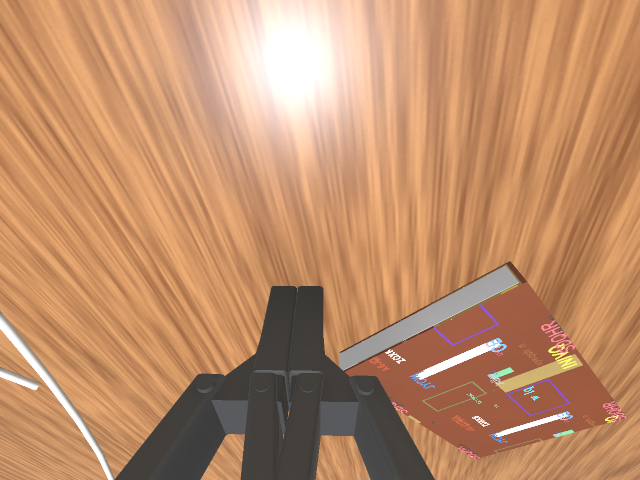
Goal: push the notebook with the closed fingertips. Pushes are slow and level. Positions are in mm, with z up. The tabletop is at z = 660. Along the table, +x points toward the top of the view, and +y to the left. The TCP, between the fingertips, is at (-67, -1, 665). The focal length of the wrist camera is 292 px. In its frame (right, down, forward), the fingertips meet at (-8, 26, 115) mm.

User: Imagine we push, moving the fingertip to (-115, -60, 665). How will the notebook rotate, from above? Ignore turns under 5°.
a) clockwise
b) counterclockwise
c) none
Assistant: b

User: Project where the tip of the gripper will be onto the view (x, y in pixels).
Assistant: (424, 375)

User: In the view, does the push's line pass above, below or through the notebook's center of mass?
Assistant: Below it
